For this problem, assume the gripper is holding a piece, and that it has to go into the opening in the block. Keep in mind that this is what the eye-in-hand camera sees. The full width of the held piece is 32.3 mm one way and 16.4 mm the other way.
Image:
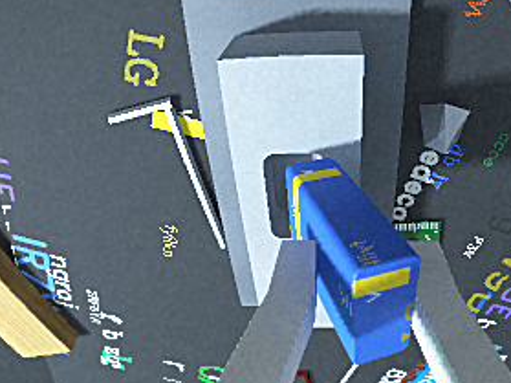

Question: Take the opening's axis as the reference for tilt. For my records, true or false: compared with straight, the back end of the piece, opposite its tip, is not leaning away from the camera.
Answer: True
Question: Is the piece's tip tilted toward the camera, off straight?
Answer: No.
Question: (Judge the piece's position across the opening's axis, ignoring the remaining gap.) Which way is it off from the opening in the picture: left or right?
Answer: Right
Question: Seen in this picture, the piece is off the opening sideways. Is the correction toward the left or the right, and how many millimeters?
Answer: Toward the left, 5.6 mm
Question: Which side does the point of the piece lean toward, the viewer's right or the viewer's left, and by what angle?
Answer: The viewer's left, 19°
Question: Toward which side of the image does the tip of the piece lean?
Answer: Left
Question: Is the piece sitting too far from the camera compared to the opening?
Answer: No
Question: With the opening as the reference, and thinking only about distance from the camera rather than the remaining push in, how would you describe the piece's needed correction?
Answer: Further from the camera
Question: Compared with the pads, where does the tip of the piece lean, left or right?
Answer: left
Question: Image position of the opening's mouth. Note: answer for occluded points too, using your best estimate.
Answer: (296,198)
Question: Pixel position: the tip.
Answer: (312,204)
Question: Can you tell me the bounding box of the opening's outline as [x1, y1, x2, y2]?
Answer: [261, 152, 326, 238]
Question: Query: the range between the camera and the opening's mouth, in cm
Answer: 15.2 cm
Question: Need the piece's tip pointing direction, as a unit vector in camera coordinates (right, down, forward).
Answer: [-0.35, -0.60, 0.72]
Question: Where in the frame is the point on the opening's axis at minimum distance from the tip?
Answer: (295,208)
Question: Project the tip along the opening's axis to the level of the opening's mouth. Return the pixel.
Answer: (313,195)
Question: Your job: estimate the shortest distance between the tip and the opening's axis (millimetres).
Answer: 6.0
